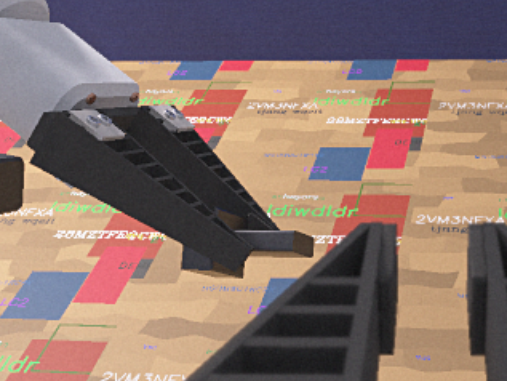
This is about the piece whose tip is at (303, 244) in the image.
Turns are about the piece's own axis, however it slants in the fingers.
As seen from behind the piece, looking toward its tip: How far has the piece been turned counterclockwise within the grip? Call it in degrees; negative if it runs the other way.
+19
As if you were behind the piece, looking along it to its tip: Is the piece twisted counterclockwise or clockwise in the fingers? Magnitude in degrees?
19° counterclockwise
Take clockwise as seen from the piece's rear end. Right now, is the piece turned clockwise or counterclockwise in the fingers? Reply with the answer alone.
counterclockwise
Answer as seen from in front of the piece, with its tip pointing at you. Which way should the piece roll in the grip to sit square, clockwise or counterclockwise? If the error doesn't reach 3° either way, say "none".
counterclockwise
